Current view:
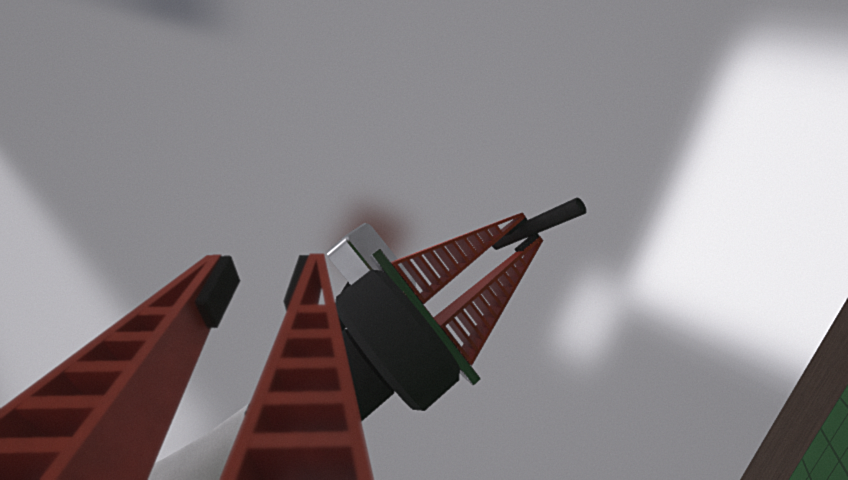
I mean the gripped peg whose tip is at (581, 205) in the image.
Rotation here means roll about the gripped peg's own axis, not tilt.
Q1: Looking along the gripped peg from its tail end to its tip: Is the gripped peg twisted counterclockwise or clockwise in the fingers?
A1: counterclockwise
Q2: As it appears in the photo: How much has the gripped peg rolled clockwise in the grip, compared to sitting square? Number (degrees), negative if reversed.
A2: 7.9
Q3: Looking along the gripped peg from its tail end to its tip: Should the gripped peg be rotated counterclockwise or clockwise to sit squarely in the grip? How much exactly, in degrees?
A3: clockwise, 7.9 degrees
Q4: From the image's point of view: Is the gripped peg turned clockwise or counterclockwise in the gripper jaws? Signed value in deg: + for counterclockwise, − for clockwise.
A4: -7.9
